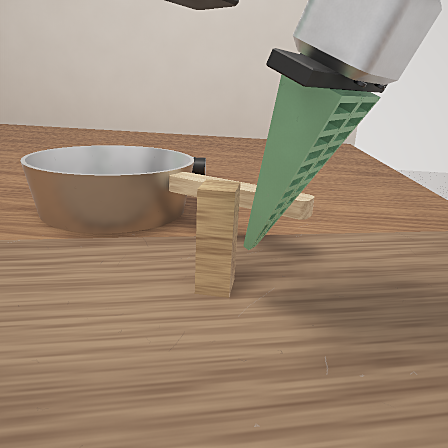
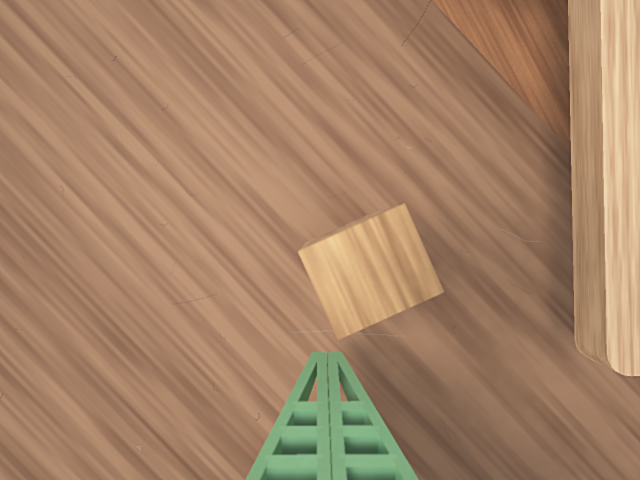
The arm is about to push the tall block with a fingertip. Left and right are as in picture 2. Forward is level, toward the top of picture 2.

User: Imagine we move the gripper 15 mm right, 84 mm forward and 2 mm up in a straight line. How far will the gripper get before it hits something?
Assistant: About 12 mm
